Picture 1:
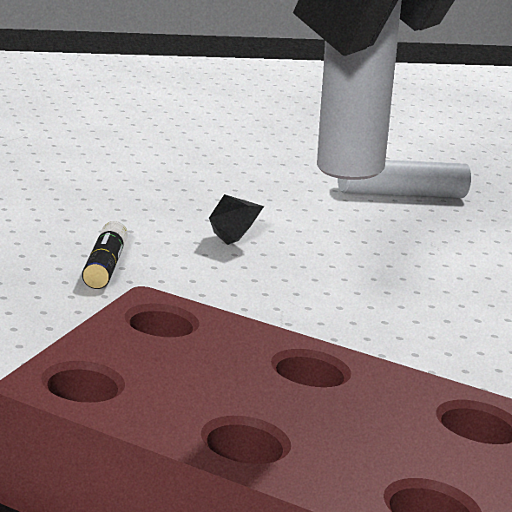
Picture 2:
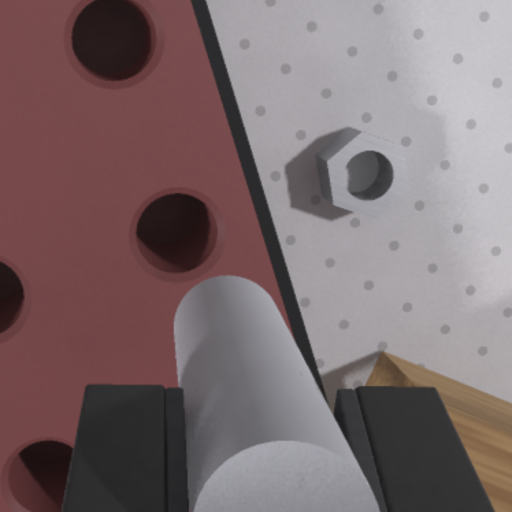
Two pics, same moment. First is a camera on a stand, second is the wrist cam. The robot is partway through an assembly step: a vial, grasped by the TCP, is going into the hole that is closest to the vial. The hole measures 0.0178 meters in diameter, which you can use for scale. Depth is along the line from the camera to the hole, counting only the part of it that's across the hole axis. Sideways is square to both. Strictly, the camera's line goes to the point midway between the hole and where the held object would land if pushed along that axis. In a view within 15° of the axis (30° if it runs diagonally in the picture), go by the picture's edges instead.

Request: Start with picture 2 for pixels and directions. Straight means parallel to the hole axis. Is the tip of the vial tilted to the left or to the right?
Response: The tip is tilted to the right.

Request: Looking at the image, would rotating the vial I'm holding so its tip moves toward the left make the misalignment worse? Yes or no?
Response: No

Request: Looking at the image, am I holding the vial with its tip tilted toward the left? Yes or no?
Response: No

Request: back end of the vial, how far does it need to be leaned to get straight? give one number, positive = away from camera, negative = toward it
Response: +5°

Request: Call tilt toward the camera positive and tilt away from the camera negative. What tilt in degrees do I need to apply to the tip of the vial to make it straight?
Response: +5°

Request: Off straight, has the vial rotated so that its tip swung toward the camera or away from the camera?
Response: Away from the camera
